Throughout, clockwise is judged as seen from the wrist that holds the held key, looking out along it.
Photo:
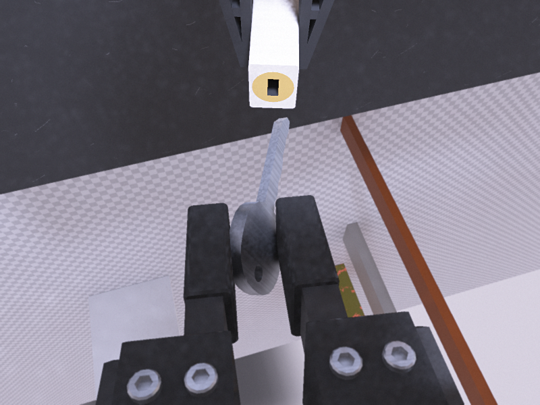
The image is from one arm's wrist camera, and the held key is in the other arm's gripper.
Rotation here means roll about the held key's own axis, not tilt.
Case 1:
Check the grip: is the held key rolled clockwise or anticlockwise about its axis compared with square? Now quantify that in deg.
anticlockwise, 25 degrees
